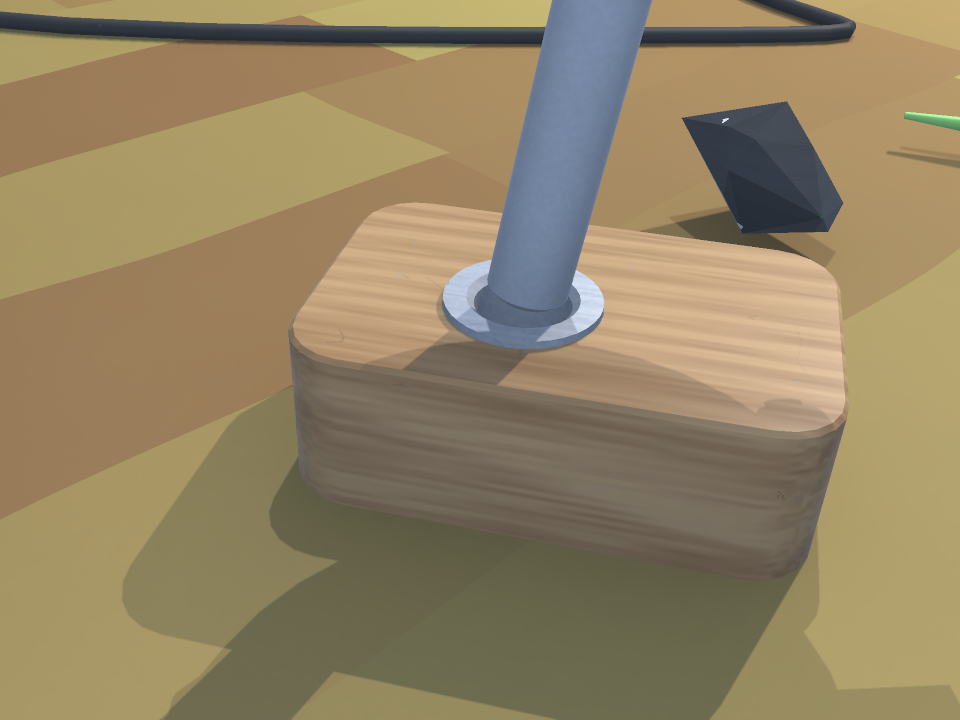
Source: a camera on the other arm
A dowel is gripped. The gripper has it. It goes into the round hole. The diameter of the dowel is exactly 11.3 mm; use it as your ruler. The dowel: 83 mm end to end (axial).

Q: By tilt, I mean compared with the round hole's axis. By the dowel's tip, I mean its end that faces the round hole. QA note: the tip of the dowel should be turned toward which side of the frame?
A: Right
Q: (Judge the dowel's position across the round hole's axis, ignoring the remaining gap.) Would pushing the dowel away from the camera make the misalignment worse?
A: No
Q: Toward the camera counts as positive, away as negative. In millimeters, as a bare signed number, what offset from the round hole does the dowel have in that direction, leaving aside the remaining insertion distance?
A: 2
